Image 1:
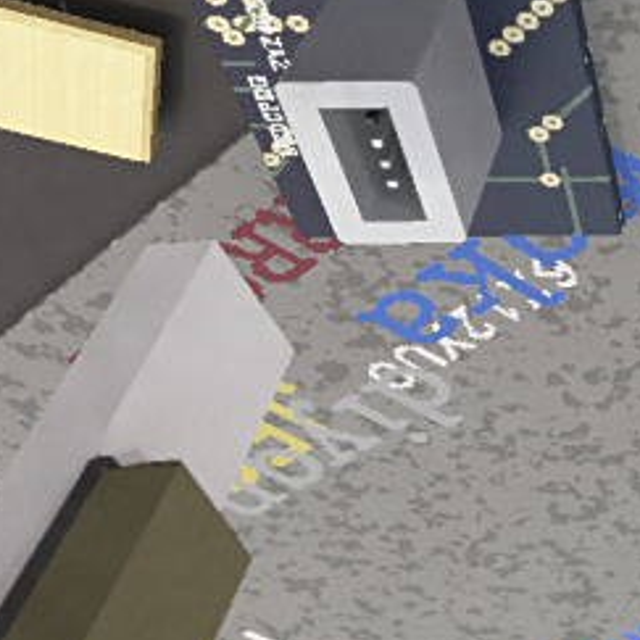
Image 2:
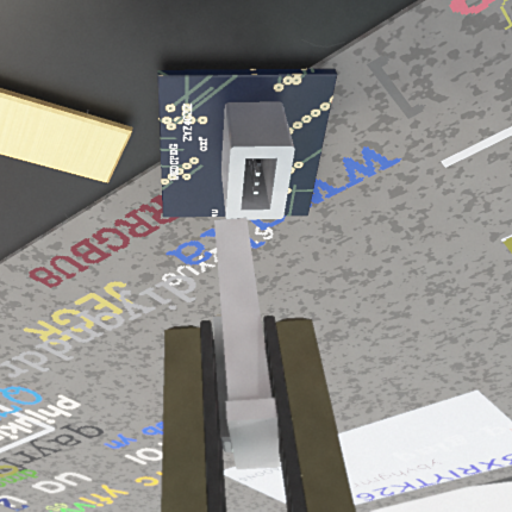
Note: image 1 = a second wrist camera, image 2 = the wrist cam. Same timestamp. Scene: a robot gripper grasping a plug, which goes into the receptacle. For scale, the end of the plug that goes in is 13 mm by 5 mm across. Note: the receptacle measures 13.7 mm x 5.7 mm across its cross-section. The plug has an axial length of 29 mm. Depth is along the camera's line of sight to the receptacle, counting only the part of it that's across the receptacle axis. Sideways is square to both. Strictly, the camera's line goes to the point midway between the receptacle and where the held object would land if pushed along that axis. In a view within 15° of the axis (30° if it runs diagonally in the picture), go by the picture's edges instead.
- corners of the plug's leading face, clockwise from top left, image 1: (148, 242), (216, 235), (296, 347), (233, 352)
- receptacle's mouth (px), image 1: (375, 167)
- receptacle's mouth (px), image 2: (258, 185)
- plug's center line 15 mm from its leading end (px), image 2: (243, 333)
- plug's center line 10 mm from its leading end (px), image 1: (158, 422)
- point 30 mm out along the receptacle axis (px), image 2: (286, 346)
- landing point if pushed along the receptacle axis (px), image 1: (300, 157)

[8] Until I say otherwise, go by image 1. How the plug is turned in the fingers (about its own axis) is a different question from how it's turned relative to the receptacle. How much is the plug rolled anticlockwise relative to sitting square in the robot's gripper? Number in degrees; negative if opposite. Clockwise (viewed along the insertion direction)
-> 1
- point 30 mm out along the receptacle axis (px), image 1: (210, 523)

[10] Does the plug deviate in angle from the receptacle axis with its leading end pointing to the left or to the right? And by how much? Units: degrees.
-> 0°
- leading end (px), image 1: (225, 296)

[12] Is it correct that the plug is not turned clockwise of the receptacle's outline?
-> Yes

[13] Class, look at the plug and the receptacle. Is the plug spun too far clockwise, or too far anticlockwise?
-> anticlockwise
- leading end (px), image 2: (233, 243)
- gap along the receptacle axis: 14 mm
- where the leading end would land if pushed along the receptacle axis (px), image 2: (226, 180)

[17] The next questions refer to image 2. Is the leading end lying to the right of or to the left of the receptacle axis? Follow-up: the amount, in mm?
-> 6 mm left

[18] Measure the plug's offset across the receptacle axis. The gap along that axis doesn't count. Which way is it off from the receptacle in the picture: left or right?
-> Left

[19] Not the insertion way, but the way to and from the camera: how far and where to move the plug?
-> 2 mm farther from the camera

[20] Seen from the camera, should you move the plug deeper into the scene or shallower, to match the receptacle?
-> Deeper
